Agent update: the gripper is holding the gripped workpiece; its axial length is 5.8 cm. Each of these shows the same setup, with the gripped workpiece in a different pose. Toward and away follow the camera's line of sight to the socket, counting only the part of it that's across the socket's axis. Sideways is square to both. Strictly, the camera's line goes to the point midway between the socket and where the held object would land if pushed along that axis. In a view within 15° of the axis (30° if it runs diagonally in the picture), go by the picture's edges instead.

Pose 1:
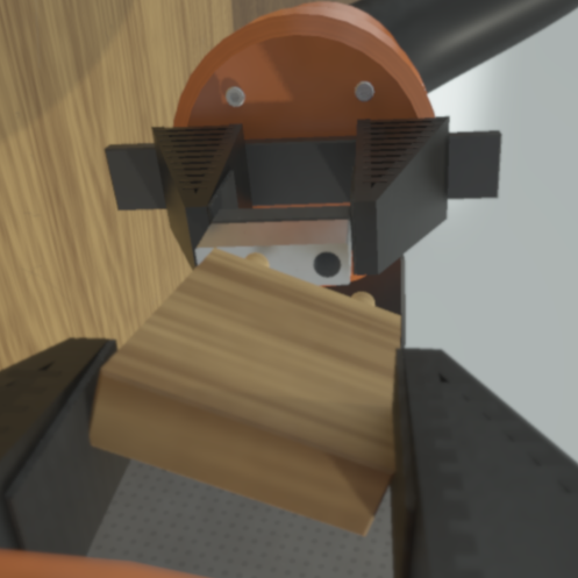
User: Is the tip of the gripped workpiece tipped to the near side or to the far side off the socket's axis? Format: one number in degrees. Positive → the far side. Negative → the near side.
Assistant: 4.8
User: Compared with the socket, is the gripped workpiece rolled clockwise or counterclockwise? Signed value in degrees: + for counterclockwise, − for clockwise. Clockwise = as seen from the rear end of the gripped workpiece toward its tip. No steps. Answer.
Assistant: -22.1
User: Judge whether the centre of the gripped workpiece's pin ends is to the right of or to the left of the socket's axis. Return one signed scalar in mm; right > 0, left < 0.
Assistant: 7
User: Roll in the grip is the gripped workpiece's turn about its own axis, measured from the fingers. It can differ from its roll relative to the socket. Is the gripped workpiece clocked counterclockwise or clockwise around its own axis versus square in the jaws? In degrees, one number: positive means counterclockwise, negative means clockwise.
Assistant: -18.4
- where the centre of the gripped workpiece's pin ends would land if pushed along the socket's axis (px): (312, 270)
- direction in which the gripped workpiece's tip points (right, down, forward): [0.06, -0.43, 0.90]
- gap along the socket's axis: 6 mm

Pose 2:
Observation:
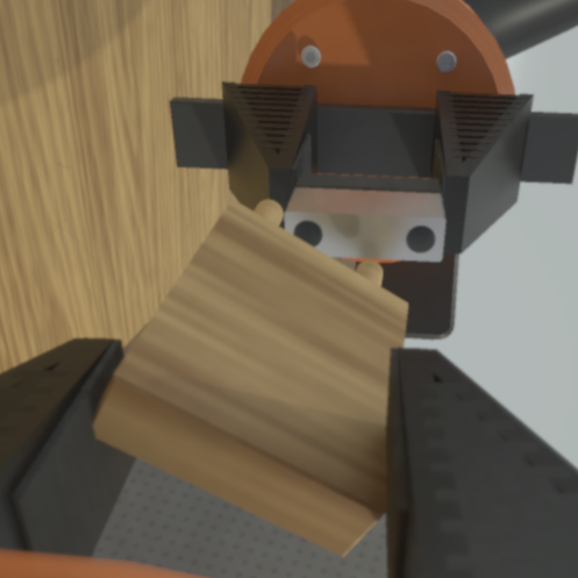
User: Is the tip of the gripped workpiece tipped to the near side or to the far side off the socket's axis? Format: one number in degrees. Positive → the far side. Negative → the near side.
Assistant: -3.5
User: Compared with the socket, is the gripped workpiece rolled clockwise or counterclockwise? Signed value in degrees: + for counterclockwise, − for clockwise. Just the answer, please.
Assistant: -29.7
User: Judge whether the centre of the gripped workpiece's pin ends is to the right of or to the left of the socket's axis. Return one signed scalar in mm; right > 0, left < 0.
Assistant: -7
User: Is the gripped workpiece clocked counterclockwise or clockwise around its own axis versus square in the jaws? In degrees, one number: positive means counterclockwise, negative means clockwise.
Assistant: -29.5
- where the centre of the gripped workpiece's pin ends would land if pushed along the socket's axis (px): (322, 234)
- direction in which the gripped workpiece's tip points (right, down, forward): [0.11, -0.58, 0.81]
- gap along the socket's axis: 3 mm

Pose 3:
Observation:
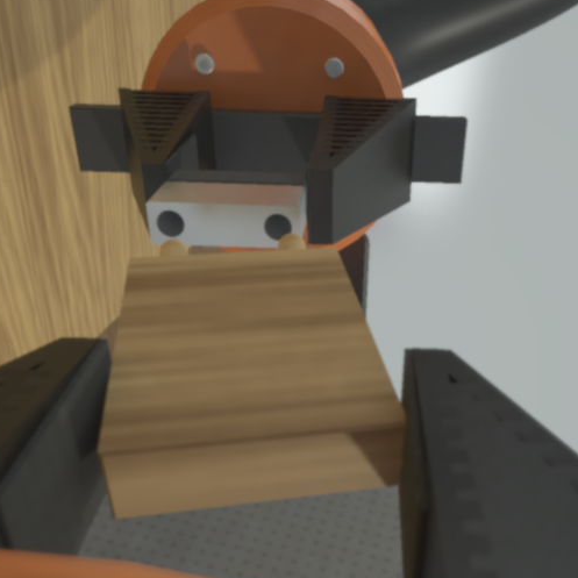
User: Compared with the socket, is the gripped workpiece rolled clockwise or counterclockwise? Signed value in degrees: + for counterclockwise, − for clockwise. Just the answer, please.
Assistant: 0.0
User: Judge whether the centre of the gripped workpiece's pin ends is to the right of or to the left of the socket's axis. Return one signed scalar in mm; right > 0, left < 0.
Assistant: 3
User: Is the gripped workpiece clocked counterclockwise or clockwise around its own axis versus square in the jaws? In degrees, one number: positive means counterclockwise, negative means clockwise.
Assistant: -0.3
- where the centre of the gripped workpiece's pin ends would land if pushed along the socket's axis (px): (242, 226)
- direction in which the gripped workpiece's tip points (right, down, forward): [-0.20, -0.55, 0.81]
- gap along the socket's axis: 10 mm

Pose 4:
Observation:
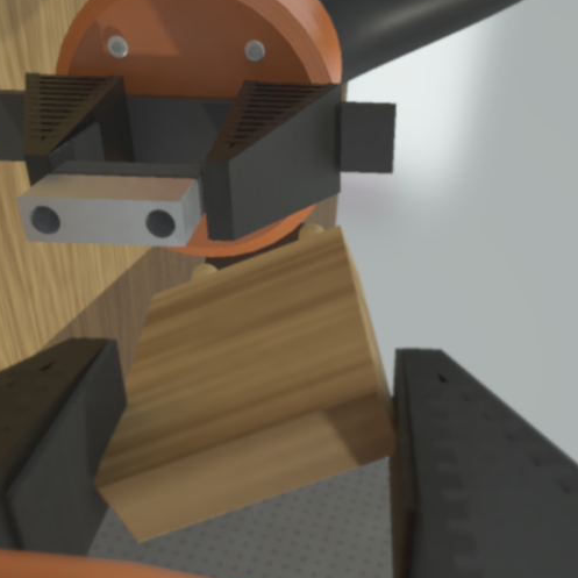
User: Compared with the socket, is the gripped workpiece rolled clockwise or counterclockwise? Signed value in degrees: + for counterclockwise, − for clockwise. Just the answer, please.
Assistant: 20.9
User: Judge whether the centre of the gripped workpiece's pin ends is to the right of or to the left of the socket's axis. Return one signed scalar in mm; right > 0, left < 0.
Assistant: 25
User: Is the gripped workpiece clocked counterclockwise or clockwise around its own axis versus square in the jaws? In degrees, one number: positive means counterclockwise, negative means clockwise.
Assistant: 20.9
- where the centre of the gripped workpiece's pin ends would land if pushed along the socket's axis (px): (259, 251)
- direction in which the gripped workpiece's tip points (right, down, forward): [-0.11, -0.53, 0.84]
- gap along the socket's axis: 2 mm

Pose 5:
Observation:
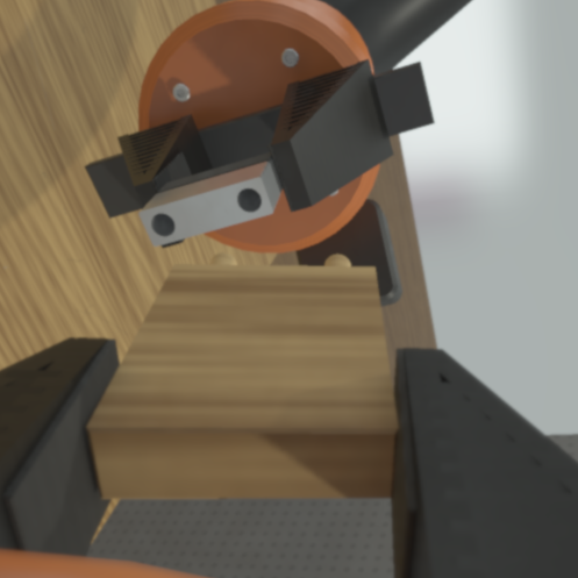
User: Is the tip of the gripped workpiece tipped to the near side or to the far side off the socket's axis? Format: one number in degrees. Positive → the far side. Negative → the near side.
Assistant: 2.3
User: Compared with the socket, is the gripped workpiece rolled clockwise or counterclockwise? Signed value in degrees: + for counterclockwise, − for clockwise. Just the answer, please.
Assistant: -17.9
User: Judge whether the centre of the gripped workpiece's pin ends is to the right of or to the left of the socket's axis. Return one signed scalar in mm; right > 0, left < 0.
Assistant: 17
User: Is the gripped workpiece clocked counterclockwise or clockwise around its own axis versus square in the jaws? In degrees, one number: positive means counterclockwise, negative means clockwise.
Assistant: 0.0
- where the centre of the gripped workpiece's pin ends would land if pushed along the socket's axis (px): (297, 211)
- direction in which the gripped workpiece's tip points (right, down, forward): [-0.04, -0.50, 0.87]
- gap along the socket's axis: 29 mm

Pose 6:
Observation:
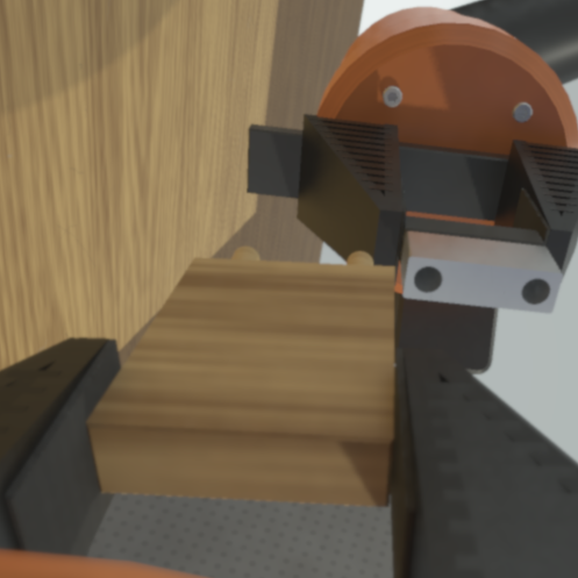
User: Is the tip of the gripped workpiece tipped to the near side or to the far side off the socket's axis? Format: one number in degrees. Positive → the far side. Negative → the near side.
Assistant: 0.5
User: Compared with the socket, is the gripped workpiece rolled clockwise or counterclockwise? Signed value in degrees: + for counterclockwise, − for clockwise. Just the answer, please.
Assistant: 4.8
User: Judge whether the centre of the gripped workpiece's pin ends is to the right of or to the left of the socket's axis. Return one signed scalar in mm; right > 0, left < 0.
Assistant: -32
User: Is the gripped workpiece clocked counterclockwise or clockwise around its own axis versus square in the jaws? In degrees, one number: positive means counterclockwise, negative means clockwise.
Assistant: 0.0
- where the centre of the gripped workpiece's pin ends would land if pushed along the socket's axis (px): (304, 256)
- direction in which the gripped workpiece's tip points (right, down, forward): [0.04, -0.51, 0.86]
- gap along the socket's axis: 2 mm

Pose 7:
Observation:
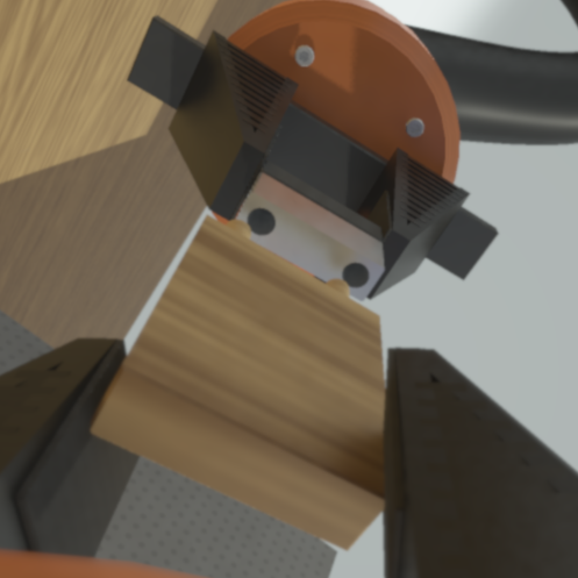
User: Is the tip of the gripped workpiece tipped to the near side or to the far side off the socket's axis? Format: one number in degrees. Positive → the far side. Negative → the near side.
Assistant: 0.3
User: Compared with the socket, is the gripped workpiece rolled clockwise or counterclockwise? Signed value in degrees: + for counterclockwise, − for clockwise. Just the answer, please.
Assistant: -1.6
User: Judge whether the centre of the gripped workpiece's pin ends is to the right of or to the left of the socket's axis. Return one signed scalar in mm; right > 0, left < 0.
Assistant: -3
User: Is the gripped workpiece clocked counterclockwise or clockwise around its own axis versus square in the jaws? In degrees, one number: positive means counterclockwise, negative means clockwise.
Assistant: -31.4
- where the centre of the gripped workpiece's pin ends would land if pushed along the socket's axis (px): (291, 247)
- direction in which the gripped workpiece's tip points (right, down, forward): [-0.01, -0.51, 0.86]
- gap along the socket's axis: 7 mm

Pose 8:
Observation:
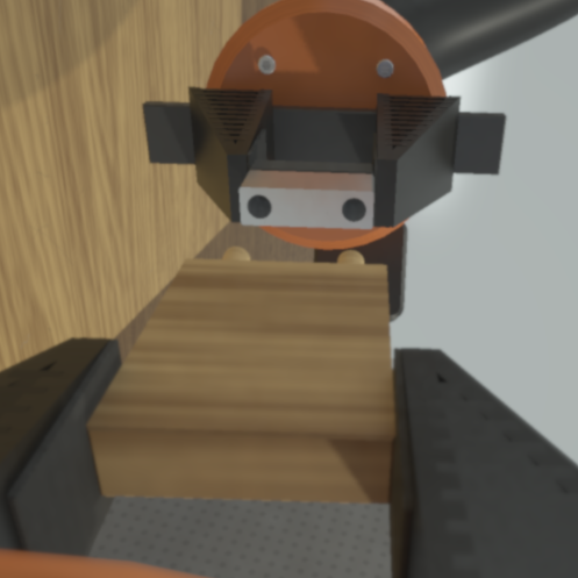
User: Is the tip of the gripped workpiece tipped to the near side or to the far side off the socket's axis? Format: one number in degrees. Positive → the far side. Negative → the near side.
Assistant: 0.0
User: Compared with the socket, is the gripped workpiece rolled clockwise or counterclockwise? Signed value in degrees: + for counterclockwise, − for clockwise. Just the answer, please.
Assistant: 0.0
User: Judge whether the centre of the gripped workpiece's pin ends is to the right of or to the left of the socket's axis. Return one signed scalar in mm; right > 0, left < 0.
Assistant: 0
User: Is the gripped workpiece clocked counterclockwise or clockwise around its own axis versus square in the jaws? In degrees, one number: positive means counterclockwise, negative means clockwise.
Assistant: 0.0
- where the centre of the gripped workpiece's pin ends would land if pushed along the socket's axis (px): (306, 208)
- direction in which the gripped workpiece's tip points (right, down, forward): [0.01, -0.52, 0.86]
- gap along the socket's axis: 28 mm
